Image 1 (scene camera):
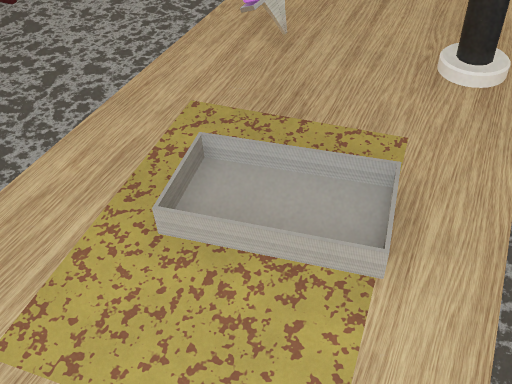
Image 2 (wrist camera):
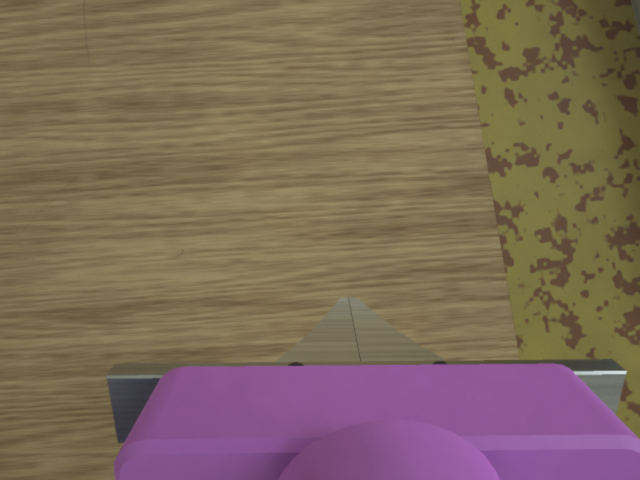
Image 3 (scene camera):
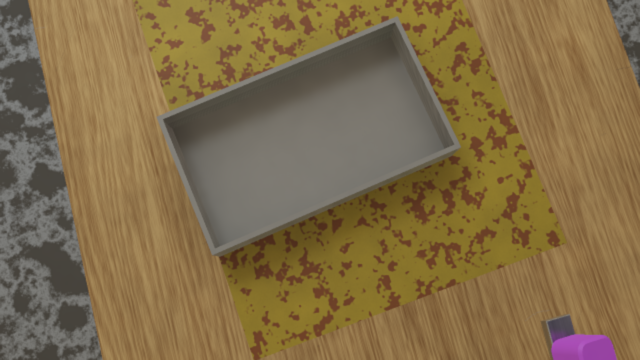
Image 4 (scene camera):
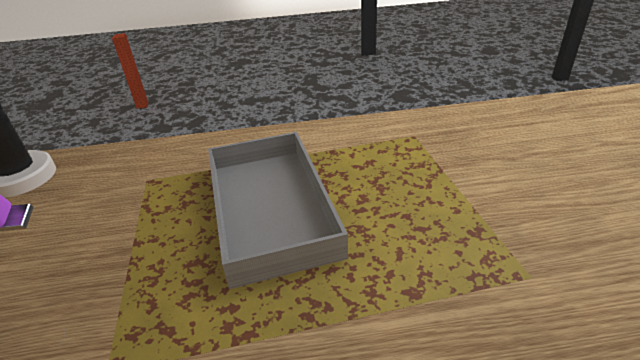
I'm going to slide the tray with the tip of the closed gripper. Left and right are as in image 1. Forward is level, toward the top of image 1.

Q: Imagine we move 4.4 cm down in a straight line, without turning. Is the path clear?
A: Yes.
